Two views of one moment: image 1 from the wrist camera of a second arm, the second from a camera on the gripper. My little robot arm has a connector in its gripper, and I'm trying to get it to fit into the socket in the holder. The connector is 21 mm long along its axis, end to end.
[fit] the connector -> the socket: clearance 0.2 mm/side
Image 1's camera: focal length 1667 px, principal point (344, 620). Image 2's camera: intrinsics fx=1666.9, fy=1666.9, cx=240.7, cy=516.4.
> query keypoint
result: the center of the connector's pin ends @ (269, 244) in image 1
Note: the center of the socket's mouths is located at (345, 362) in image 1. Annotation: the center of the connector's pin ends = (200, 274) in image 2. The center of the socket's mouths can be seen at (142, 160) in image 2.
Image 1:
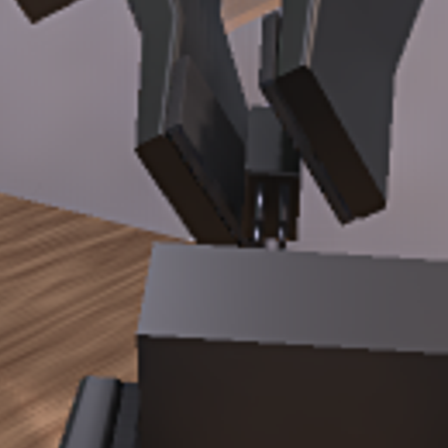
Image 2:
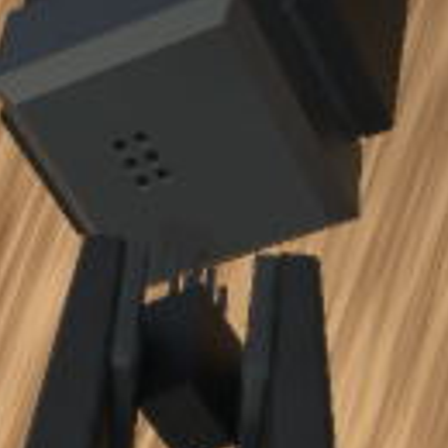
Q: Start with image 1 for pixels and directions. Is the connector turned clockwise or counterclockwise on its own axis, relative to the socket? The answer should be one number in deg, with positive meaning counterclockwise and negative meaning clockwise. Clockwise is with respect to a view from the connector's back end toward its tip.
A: 1.1
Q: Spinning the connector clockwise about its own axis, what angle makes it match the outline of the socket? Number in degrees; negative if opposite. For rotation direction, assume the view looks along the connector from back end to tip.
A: 1.1
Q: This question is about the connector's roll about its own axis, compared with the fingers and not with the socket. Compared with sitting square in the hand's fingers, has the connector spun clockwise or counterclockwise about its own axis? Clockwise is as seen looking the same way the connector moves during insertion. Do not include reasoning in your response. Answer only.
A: Counterclockwise
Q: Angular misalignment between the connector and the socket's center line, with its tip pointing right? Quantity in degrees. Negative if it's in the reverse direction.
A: 1.6
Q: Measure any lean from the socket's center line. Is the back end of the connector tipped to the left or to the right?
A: left
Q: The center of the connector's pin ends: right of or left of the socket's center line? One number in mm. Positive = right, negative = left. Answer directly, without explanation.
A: -8.5
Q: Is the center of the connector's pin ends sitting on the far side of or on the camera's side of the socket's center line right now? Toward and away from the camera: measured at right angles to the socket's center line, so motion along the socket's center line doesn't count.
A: Far side
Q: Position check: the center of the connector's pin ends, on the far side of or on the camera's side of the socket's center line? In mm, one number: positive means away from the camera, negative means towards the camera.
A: 1.6
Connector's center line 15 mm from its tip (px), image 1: (273, 168)
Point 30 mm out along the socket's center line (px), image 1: (352, 192)
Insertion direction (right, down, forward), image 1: [-0.03, 0.73, -0.69]
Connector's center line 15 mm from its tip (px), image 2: (190, 379)
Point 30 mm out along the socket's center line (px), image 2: (106, 347)
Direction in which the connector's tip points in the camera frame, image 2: [0.04, -0.74, 0.67]
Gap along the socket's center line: 21.3 mm
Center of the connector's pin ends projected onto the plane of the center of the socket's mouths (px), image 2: (218, 146)
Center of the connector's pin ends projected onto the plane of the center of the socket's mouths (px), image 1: (257, 369)
